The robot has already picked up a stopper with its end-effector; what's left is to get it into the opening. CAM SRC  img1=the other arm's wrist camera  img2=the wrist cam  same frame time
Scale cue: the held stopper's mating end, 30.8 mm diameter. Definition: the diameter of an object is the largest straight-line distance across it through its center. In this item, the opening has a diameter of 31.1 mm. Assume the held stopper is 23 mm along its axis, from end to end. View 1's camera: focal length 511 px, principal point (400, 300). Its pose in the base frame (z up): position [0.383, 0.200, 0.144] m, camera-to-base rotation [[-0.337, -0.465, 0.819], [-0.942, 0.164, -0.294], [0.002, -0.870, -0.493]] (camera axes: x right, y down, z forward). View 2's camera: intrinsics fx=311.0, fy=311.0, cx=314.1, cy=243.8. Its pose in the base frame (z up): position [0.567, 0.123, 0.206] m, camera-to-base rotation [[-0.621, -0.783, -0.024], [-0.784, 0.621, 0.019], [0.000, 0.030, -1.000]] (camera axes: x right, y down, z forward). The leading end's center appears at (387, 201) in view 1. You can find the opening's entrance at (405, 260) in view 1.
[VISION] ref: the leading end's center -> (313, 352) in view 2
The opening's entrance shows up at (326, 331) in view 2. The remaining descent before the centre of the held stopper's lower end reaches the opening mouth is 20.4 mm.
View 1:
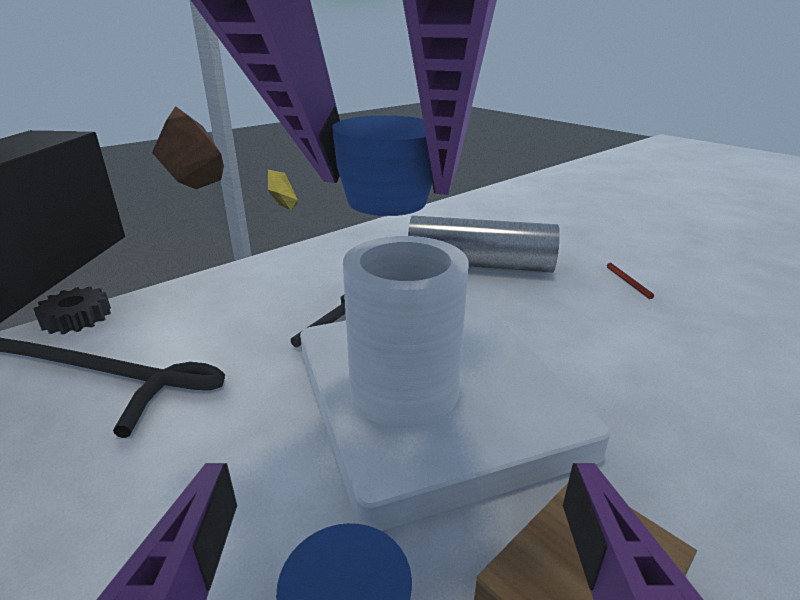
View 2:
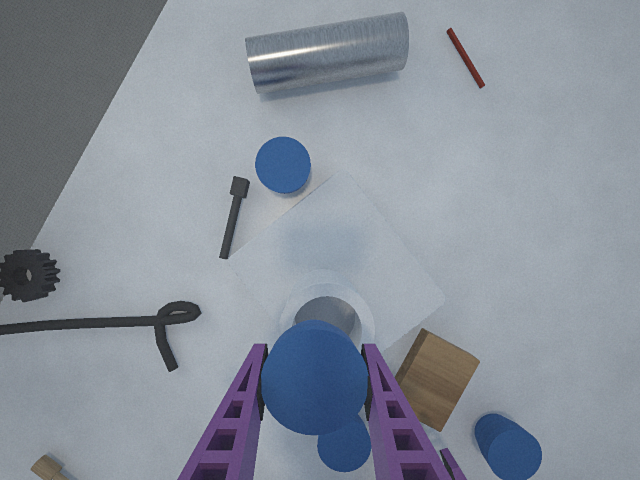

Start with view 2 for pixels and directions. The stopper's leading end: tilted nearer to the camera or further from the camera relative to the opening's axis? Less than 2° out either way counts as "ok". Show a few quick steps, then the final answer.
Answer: If it were straight, the stopper would be seen about 21° from end-on
It's seen about 22° from end-on
Its rear end leans 22 - 21 = 1° further from the camera, so its leading end points nearer to the camera
Answer: ok
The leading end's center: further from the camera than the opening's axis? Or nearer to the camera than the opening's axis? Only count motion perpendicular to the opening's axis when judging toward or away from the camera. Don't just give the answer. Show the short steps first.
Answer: View 2: leading end at (313, 352), opening at (326, 331)
View 1: leading end at (387, 201), opening at (405, 260)
Let g be the gap along the axis, d the offset away from view 2's camera, and s the offset to the right in view 2
s ≈ -5.9 mm
In view 2 it looks 7.0 mm out along the axis: 0.3 g + 0.95 d + 0.07 s = 7.0
In view 1 it looks 18.6 mm out along the axis: 0.91 g - 0.41 d - 0.11 s = 18.6
Solving: g = 20.3 mm, d = 1.4 mm
Answer: further
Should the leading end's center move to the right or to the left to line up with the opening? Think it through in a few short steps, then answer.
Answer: Leading end at (313, 352), opening at (326, 331)
Gap along the axis ≈ 20.4 mm
Pushed straight in, it lands at (313, 334)
Its miss has a component of 13.4 px to the left
Scale that way ≈ 2.26 px/mm
Offset = 13.4 / 2.26 = 5.9 mm
Answer: right
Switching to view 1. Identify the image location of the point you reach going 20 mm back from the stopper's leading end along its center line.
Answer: (387, 138)
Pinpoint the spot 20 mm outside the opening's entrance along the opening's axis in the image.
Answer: (406, 203)
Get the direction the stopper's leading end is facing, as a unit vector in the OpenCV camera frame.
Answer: [-0.02, 0.86, 0.51]
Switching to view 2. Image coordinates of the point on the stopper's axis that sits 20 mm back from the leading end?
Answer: (314, 377)
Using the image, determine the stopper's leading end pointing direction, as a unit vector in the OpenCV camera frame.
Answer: [-0.02, -0.05, 1.00]
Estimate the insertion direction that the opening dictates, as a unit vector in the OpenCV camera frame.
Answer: [0.00, -0.03, 1.00]
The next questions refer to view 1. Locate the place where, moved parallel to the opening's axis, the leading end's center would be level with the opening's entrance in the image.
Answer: (387, 259)
